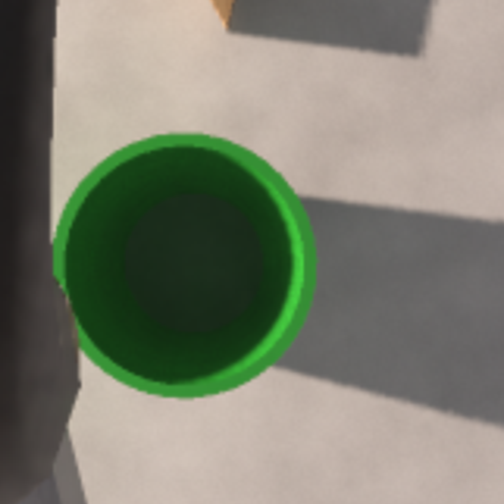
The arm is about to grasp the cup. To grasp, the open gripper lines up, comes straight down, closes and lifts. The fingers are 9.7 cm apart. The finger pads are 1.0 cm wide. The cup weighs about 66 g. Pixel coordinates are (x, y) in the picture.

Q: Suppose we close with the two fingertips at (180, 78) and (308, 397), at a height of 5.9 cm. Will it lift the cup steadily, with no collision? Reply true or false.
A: true
